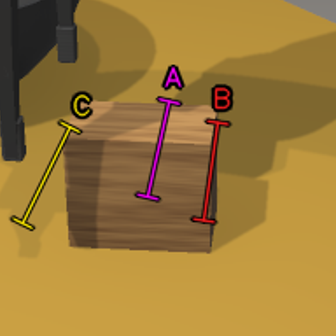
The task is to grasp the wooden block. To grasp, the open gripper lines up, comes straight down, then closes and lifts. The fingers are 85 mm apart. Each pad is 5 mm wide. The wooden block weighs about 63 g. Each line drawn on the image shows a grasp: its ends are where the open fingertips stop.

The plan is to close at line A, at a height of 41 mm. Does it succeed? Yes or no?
Yes
